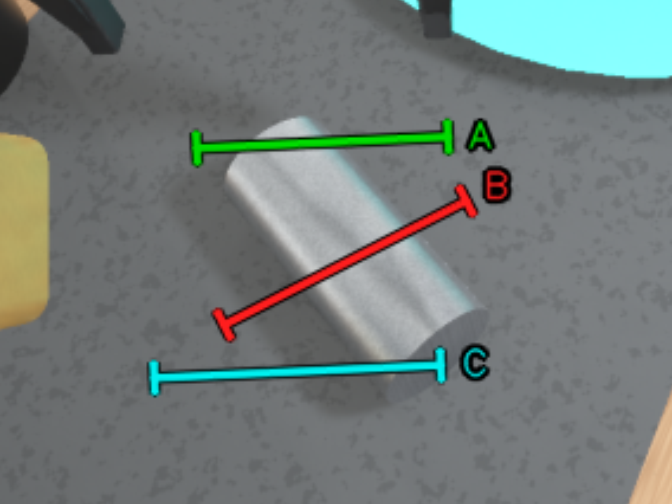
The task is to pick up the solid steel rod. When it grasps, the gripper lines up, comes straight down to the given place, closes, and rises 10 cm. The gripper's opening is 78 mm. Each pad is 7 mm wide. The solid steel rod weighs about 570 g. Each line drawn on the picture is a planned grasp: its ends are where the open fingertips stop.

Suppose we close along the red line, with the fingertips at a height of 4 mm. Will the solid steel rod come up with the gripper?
Yes
